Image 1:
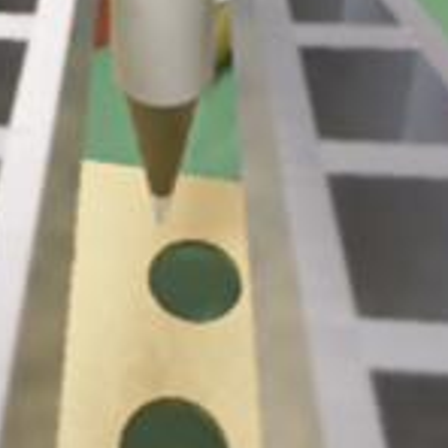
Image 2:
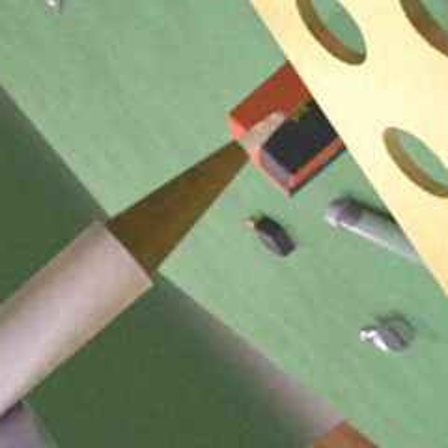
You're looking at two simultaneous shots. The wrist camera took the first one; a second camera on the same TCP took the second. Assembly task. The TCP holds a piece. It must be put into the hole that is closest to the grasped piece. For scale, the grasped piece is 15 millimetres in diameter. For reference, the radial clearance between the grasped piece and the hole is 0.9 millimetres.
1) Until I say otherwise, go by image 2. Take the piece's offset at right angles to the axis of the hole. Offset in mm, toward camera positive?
-1.7 mm
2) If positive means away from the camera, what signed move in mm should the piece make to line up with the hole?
-1.7 mm
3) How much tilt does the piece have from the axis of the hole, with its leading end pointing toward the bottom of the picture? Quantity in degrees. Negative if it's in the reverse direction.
0
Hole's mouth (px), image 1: (194, 279)
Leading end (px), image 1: (160, 221)
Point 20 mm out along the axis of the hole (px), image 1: (197, 202)
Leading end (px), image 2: (281, 114)
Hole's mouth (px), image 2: (330, 25)
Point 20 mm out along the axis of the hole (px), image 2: (233, 111)
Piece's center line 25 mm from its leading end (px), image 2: (166, 215)
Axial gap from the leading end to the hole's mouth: 14.0 mm
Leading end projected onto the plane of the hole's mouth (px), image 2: (349, 55)
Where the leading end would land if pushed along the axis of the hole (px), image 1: (160, 274)
